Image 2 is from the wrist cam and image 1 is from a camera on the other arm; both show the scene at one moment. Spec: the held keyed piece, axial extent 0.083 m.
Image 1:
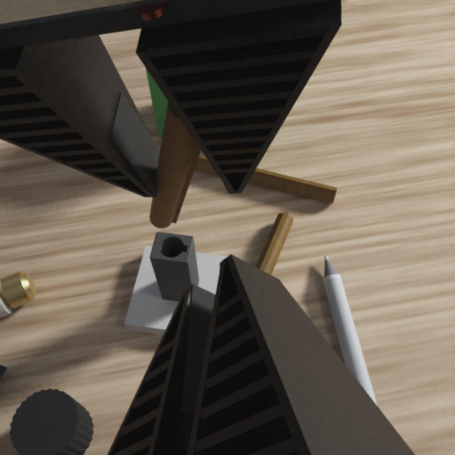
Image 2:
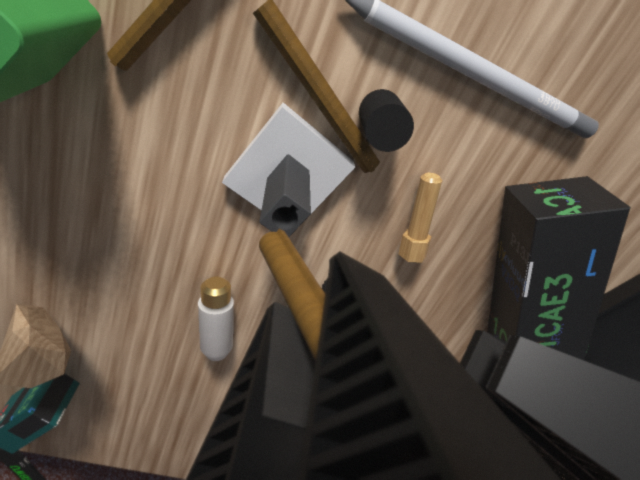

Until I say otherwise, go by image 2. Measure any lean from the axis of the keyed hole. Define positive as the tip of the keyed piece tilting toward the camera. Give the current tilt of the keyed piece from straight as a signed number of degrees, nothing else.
-5.4
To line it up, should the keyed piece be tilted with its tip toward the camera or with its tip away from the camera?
Tilt it 5.4° with its tip toward the camera.
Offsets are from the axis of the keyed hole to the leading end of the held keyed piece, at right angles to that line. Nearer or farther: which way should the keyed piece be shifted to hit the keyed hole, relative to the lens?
Nearer
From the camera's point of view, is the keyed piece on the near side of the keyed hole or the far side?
The far side.
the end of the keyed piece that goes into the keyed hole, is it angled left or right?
left
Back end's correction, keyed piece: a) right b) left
b
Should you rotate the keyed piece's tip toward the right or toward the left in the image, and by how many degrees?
Toward the right, 18.2°
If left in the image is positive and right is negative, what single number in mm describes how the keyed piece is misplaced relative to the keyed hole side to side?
+4 mm
